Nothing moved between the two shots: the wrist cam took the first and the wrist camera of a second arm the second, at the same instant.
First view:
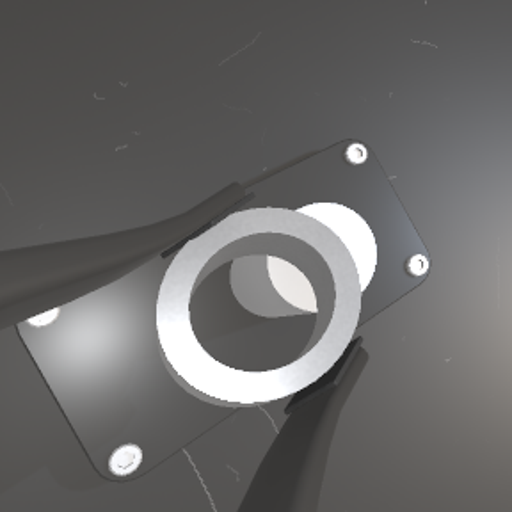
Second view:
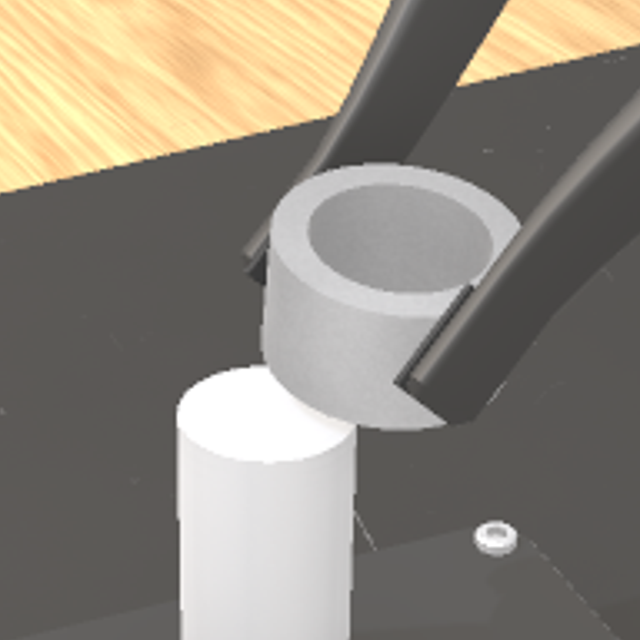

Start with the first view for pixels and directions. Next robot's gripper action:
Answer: Swing the gripped ring's back end 5.1° right and 6.8° toward the bottom of the picture, pivoting on its leading end. Move the gripped ring 12.9 mm right and 12.2 mm toward the top of the picture. Then push it straight on.
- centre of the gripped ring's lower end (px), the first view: (253, 315)
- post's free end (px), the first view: (324, 256)
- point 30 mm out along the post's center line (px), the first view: (371, 239)
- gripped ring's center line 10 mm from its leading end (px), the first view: (260, 306)
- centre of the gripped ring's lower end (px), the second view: (385, 350)
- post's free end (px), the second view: (267, 412)
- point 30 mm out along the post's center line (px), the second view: (269, 199)
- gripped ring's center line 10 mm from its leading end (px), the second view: (393, 288)
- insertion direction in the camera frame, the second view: [-0.04, 0.82, 0.56]
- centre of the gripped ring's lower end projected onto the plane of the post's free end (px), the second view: (384, 375)
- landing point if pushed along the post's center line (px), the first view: (250, 315)
